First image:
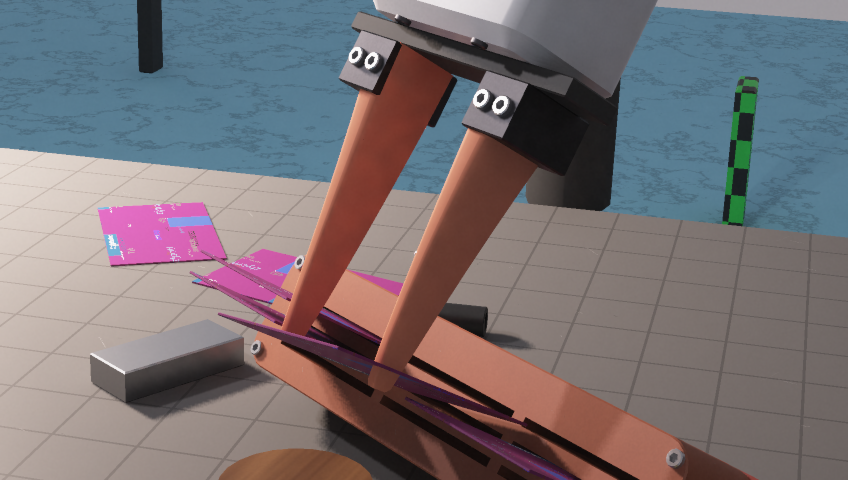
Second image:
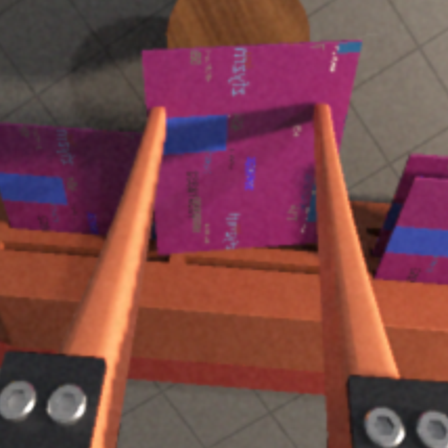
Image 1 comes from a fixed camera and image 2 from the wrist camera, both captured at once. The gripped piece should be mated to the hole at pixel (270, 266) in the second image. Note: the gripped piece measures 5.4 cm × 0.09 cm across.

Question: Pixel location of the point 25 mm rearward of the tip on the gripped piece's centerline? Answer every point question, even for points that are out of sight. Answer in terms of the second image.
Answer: (243, 200)

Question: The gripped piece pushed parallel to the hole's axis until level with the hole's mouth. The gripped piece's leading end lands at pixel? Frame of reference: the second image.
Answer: (239, 251)

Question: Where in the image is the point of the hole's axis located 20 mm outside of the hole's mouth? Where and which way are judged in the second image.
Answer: (276, 232)

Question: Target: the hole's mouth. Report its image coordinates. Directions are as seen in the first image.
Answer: (455, 384)

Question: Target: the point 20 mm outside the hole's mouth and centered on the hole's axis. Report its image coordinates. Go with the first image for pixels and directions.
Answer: (416, 365)

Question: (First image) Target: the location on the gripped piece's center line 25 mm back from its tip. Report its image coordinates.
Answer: (414, 386)

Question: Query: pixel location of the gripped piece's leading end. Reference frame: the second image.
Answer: (239, 247)

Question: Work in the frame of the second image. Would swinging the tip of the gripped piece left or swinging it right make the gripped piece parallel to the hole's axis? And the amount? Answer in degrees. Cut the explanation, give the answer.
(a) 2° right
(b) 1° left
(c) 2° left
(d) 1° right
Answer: c

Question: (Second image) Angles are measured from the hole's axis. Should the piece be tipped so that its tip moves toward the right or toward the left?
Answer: Its tip should move toward the left.

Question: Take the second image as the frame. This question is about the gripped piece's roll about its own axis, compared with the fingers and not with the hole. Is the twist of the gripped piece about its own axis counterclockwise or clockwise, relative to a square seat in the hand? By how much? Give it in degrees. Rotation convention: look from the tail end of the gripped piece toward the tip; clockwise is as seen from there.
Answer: 9° counterclockwise

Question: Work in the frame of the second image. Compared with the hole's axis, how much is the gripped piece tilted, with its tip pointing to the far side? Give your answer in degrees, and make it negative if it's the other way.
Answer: -2

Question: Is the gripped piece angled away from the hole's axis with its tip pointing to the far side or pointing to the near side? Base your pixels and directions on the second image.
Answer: Near side

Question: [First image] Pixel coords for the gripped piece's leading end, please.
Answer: (465, 406)

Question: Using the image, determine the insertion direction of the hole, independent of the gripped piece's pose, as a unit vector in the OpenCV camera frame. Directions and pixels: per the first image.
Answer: [0.64, 0.36, 0.67]

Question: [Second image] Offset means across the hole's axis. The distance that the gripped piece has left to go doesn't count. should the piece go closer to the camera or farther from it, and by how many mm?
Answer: closer to the camera, 3.6 mm

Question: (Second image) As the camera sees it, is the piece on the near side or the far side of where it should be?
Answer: the far side

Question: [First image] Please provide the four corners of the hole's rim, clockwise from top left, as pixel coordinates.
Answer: (405, 351), (514, 410), (510, 420), (401, 359)

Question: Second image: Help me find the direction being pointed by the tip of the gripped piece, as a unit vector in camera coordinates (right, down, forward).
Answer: [-0.02, 0.74, 0.67]

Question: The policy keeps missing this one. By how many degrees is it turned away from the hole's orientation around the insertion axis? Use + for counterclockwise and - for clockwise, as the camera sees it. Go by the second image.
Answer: 9°

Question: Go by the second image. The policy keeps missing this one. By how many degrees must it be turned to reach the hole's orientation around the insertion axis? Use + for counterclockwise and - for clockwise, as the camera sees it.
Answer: -9°

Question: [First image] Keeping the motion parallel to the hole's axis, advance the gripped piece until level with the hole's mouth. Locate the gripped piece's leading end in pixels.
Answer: (469, 408)

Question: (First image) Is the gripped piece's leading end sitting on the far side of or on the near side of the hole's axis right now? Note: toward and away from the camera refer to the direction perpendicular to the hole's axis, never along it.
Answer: Near side

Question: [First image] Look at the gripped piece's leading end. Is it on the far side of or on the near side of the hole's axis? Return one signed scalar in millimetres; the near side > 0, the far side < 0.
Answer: 10.2

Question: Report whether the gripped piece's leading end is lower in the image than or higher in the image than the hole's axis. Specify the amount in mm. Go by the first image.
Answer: 5.3 mm lower

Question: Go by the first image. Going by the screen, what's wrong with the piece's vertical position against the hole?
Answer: It's low
